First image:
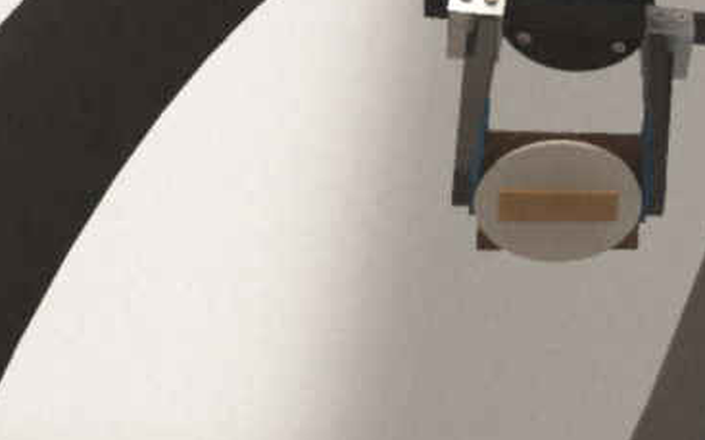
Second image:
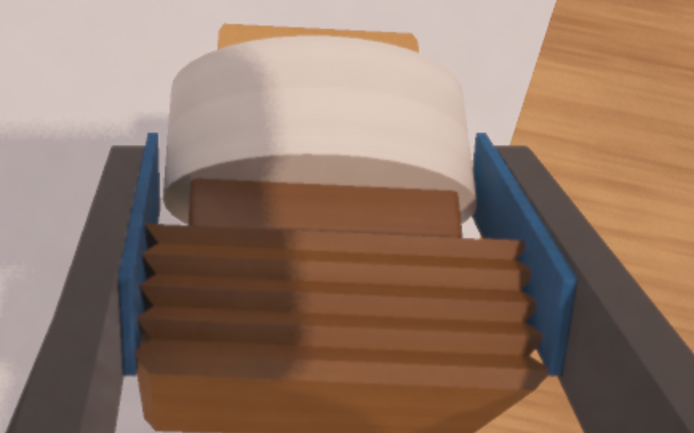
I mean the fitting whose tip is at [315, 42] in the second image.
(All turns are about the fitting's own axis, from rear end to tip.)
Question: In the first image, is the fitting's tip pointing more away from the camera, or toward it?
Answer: Toward
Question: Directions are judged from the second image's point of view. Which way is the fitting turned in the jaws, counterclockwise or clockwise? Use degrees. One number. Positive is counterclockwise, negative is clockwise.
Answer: -3
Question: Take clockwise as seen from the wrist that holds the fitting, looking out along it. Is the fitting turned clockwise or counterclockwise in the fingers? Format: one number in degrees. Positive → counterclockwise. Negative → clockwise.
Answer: -3
